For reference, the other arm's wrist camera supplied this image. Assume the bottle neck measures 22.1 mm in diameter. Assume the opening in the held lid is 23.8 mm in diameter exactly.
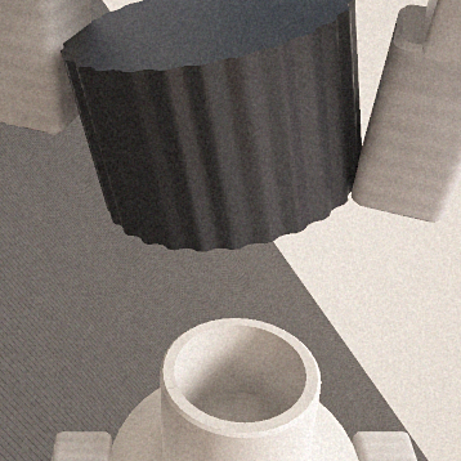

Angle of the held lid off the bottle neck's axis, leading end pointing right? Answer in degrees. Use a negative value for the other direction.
+11
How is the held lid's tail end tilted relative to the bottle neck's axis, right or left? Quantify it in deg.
left, 11°
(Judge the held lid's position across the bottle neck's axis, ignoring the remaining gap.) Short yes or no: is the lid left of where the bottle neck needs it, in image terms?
Yes
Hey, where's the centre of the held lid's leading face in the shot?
(231, 176)
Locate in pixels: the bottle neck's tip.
(240, 369)
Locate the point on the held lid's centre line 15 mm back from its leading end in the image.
(209, 47)
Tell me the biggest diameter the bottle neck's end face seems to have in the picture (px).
155 px
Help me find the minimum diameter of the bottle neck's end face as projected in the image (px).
114 px
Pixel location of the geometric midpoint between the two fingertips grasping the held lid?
(211, 146)
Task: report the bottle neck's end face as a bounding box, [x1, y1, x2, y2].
[163, 318, 317, 432]
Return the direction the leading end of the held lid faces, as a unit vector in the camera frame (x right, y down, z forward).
[0.18, 0.83, 0.53]
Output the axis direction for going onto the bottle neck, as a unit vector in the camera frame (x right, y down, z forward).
[0.00, 0.84, 0.55]
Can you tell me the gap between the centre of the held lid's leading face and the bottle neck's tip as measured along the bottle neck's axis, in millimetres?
30.0 mm
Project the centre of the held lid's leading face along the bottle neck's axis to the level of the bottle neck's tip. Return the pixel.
(223, 366)
